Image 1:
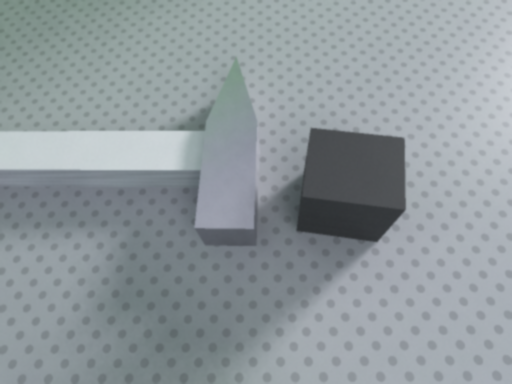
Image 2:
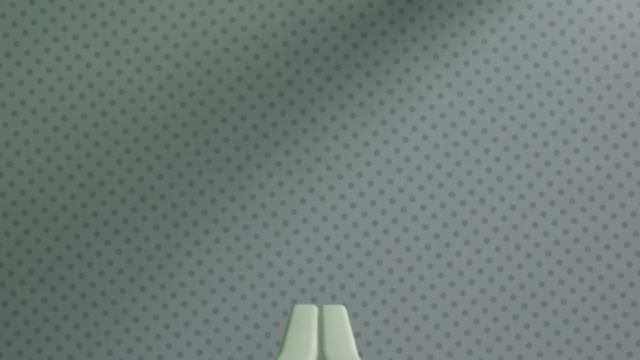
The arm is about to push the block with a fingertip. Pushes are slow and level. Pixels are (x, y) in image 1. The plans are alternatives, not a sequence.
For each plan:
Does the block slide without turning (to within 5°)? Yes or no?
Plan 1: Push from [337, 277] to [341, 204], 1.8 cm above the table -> Yes
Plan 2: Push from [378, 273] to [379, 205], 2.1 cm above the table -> No
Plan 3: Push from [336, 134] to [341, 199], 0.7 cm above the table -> Yes
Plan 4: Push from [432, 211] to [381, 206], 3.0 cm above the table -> No
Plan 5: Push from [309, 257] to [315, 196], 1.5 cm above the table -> No
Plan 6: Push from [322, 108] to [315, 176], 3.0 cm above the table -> No
